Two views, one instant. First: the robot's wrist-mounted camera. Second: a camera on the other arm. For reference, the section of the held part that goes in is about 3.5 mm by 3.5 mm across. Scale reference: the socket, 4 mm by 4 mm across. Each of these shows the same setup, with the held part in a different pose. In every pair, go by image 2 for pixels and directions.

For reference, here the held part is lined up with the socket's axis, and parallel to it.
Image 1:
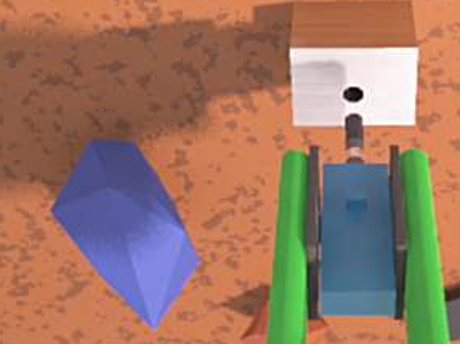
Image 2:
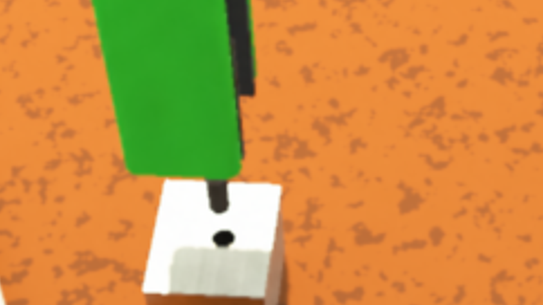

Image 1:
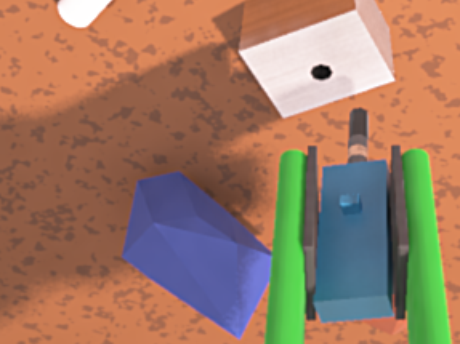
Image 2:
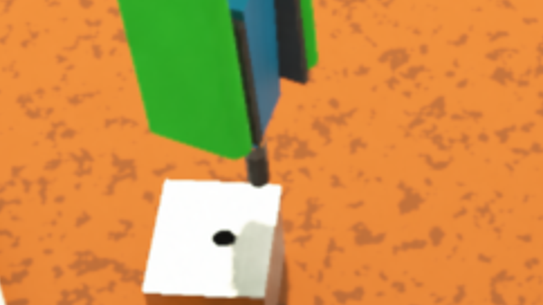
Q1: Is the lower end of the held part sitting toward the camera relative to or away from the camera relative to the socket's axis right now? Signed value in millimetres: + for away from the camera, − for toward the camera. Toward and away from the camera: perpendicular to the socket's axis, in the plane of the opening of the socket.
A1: 3.9

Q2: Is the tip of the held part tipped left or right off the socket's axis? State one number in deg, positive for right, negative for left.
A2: 1
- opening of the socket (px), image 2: (223, 238)
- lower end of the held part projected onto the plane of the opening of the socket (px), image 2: (262, 216)
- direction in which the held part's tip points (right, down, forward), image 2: [0.05, 0.46, 0.88]
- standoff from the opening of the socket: 8.2 mm

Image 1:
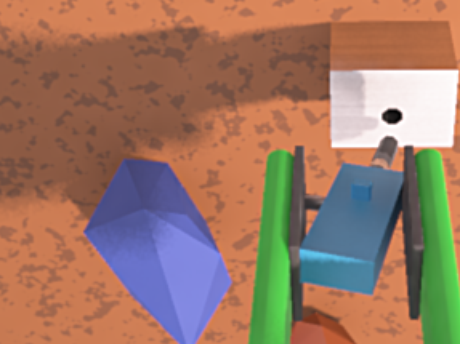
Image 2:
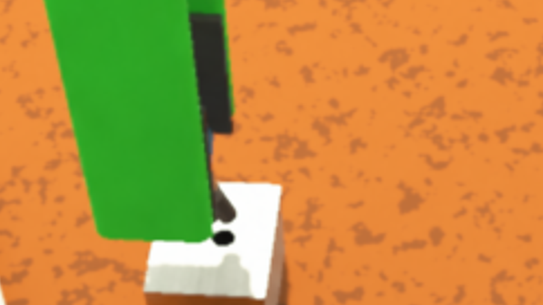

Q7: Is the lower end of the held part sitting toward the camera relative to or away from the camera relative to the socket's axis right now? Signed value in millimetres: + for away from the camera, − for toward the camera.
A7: -1.1

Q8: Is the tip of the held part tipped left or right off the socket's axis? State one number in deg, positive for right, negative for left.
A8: 18
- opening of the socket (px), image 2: (223, 238)
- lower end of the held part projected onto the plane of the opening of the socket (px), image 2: (231, 242)
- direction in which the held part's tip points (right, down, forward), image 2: [0.31, 0.29, 0.91]
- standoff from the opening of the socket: 6.2 mm

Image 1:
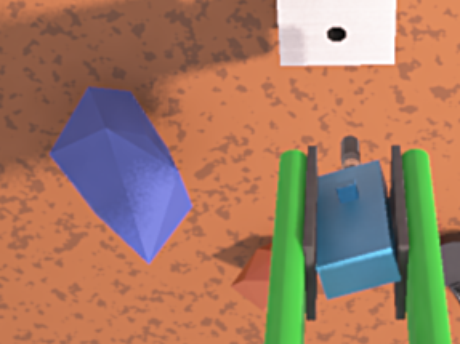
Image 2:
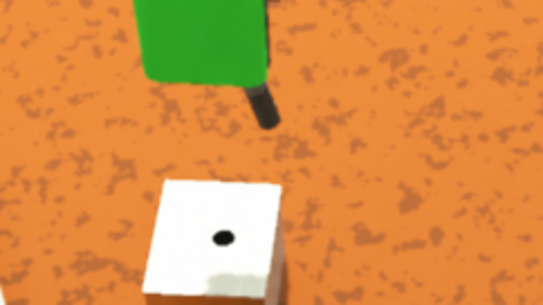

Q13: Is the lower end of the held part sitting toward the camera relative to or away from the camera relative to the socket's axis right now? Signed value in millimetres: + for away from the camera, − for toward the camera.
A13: 0.5

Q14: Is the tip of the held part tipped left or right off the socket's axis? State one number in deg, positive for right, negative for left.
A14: 15
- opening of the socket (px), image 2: (223, 238)
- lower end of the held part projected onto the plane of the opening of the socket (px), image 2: (278, 230)
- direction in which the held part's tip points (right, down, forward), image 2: [0.30, 0.53, 0.80]
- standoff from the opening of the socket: 23.6 mm

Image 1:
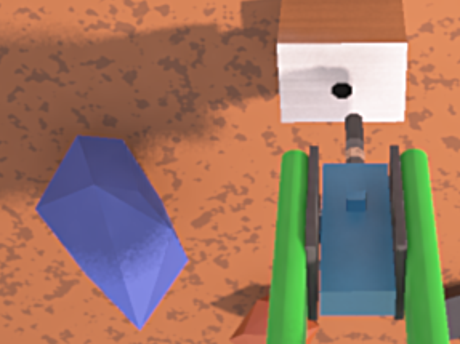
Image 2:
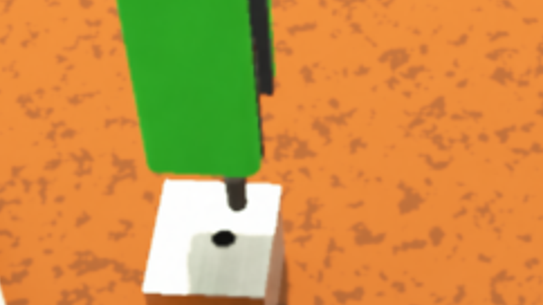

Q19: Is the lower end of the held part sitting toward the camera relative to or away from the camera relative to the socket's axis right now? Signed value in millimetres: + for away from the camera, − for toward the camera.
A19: 1.7

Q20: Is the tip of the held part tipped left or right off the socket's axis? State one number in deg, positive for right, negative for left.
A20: 0
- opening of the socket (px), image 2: (223, 238)
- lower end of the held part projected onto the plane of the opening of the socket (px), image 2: (240, 228)
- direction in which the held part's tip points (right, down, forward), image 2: [0.04, 0.52, 0.85]
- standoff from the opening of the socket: 5.5 mm

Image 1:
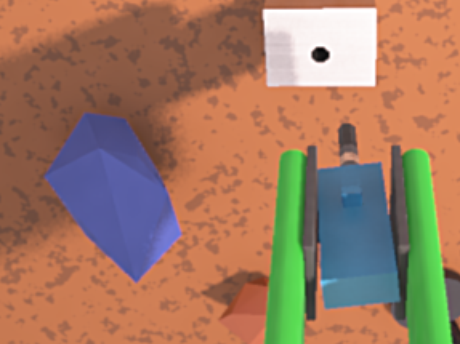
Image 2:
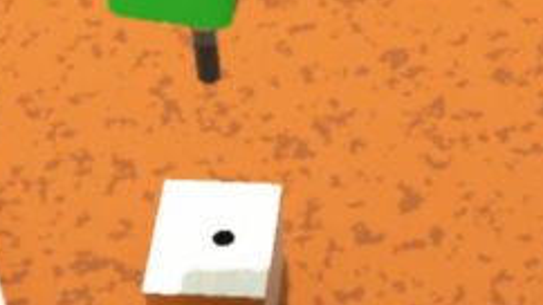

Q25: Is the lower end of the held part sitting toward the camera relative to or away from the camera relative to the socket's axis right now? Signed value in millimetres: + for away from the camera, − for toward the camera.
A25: 5.7

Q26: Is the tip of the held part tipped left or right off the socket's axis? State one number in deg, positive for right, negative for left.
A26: 0
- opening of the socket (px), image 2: (223, 238)
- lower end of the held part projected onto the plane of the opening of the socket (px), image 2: (226, 212)
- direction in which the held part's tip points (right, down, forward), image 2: [0.04, 0.56, 0.83]
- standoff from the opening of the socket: 28.8 mm
